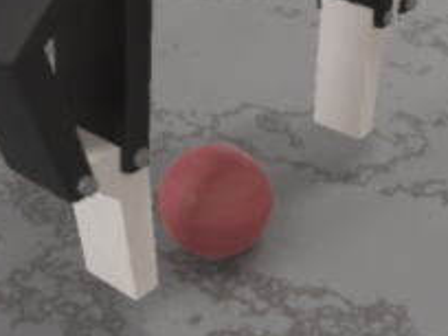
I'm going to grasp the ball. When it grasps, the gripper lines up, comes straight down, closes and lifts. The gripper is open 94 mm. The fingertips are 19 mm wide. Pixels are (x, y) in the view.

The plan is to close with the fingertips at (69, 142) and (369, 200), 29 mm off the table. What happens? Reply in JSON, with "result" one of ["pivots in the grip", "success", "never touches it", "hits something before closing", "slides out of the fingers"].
{"result": "slides out of the fingers"}
